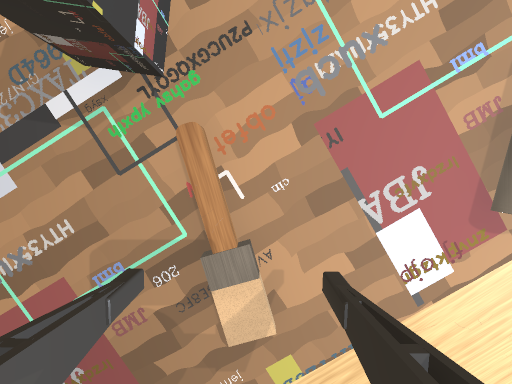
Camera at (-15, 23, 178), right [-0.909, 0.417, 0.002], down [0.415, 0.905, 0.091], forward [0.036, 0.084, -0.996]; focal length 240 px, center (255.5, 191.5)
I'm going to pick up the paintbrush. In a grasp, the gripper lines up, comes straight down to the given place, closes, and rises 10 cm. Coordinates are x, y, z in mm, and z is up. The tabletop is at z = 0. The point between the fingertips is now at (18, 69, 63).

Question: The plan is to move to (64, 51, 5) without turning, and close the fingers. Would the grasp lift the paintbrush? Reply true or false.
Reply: false
